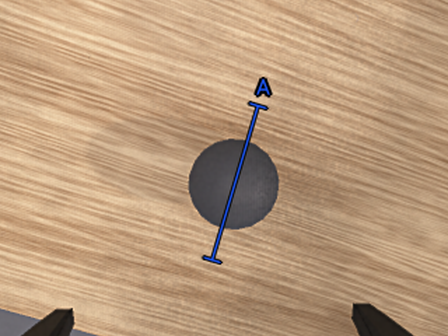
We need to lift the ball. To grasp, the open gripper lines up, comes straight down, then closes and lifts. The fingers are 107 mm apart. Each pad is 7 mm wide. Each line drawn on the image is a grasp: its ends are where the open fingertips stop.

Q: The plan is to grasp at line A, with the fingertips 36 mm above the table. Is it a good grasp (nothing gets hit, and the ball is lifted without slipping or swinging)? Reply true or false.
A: true
